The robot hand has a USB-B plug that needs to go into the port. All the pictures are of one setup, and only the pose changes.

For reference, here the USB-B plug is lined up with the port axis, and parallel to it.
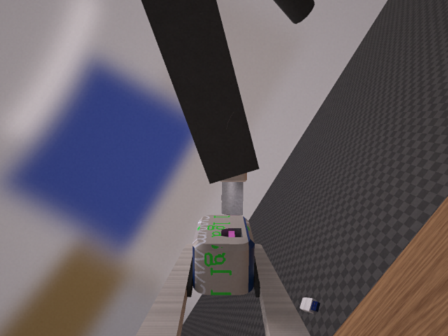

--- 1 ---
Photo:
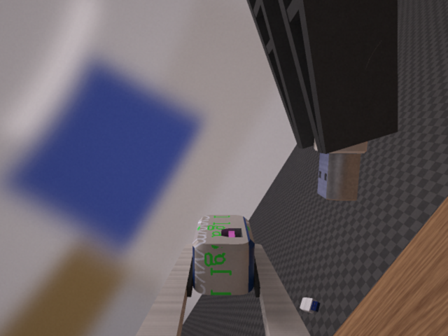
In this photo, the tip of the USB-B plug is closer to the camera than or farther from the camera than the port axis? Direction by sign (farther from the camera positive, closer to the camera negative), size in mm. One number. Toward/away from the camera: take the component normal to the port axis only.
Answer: -16.3
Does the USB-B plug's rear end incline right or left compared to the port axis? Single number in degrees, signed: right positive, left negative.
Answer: 0
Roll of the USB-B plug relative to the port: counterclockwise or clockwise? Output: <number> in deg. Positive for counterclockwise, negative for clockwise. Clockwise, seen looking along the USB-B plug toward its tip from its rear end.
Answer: 1

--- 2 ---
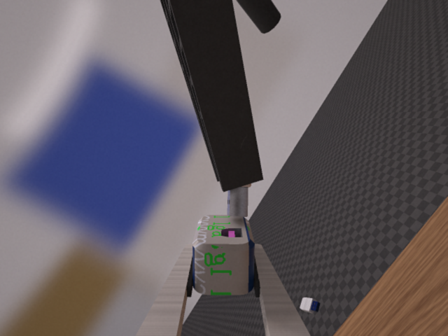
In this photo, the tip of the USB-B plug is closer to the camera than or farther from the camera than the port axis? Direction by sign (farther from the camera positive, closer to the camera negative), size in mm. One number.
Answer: 12.9
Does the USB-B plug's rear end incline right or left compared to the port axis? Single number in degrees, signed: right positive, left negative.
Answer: 1
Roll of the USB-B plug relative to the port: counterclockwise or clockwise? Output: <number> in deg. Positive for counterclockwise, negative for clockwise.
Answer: 8
